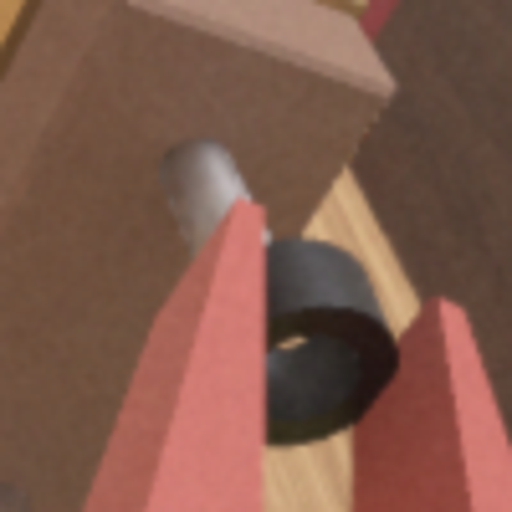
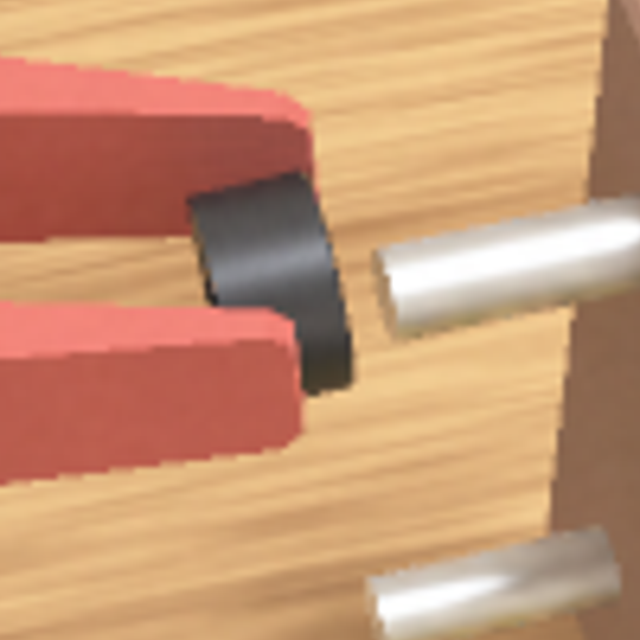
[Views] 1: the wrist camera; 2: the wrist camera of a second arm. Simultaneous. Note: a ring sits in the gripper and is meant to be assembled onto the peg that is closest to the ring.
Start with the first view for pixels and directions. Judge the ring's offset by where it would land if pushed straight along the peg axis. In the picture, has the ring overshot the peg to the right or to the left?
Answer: It has overshot to the right.
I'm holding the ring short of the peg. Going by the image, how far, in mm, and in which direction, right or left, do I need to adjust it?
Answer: 2 mm, left
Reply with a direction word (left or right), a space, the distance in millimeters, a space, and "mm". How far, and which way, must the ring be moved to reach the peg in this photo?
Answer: left 2 mm
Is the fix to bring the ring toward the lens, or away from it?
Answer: Away from the lens, 2 mm.
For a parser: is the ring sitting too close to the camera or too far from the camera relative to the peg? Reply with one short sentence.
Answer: It is too close to the camera.
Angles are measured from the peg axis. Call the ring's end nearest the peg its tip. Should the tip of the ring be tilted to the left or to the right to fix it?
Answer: The tip should be tilted to the left.
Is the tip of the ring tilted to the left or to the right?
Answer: The tip is tilted to the right.
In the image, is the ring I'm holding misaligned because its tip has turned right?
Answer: Yes
